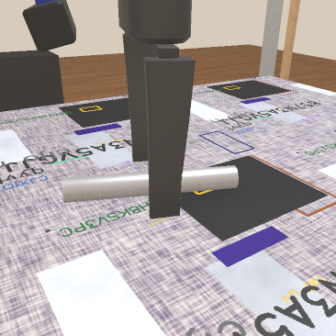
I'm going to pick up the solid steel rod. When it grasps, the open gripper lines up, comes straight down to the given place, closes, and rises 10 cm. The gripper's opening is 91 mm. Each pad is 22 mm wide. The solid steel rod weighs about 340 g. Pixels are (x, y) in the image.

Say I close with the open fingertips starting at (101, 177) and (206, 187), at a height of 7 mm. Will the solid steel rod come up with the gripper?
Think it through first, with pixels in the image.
Way in: a finger hits the solid steel rod at (212, 168).
Answer: No.
